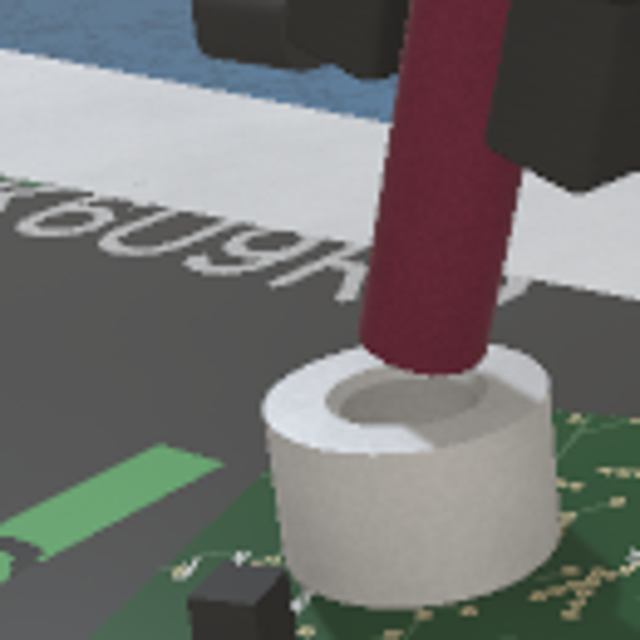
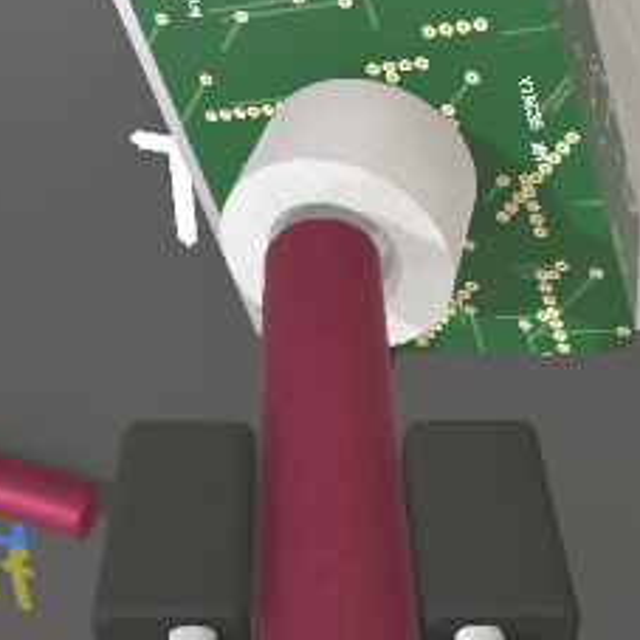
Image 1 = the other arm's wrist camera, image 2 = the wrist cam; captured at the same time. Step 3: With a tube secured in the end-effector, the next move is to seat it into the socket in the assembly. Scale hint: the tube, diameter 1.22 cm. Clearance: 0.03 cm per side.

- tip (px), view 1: (423, 339)
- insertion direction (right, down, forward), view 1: [0.05, 0.90, 0.42]
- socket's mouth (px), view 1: (407, 392)
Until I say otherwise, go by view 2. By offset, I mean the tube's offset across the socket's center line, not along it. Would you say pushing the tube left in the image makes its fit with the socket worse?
Yes
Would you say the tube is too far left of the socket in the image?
Yes
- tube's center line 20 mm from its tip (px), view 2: (327, 420)
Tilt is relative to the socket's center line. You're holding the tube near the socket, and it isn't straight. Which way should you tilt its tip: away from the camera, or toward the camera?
toward
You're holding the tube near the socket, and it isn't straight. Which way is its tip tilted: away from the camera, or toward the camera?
away
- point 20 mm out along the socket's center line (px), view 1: (384, 187)
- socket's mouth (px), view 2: (333, 257)
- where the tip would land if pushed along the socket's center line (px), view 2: (332, 236)
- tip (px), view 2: (322, 263)
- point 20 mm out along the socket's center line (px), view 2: (277, 403)
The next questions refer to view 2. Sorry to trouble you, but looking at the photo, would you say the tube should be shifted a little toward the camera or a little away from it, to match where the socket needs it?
away
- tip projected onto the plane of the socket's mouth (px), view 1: (427, 381)
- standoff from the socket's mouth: 4 mm
